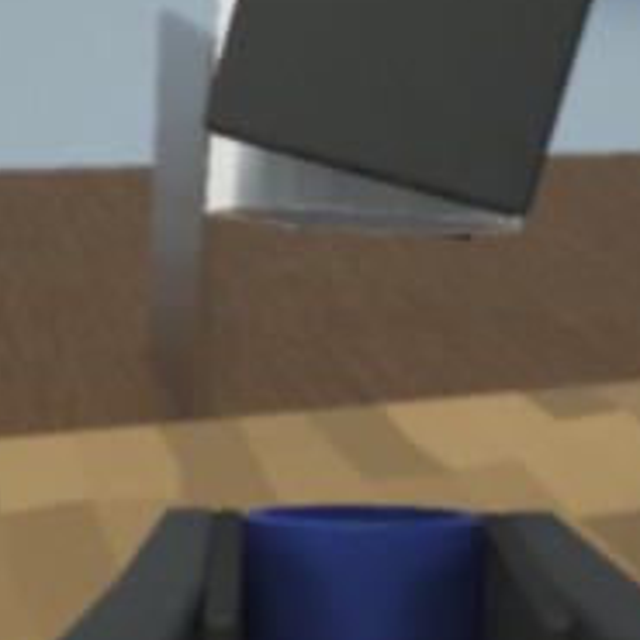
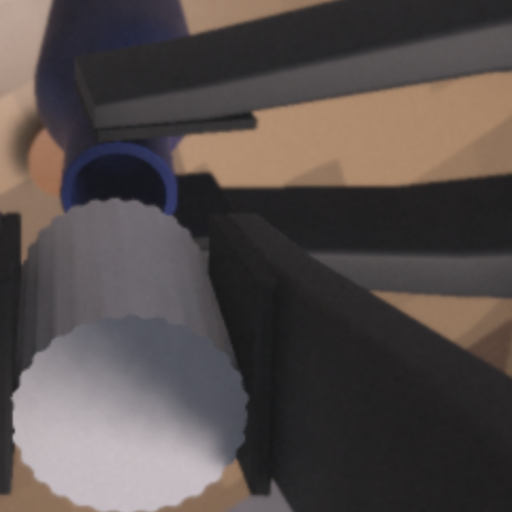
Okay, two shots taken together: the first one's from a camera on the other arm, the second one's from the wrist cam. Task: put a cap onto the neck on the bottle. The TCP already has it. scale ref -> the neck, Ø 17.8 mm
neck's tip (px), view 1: [363, 513]
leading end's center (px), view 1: [362, 221]
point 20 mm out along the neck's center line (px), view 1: [364, 245]
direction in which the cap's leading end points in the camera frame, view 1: [-0.06, 1.00, 0.01]
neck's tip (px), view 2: [118, 196]
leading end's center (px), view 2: [112, 282]
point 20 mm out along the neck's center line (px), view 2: [119, 273]
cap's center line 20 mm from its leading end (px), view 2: [125, 387]
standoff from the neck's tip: 22.0 mm
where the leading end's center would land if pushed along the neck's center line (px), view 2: [112, 196]
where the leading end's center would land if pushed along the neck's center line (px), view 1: [361, 512]
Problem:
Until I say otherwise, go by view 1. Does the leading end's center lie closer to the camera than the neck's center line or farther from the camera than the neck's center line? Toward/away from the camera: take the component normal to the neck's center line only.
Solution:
farther
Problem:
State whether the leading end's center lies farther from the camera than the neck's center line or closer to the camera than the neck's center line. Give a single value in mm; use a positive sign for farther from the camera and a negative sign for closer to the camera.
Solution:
+0.8
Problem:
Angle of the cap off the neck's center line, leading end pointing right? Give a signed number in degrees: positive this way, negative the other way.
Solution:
-3
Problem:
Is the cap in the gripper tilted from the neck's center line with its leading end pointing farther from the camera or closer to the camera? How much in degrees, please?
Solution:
farther, 3 degrees
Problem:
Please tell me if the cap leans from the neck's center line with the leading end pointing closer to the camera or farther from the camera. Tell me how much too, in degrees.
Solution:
farther, 3 degrees
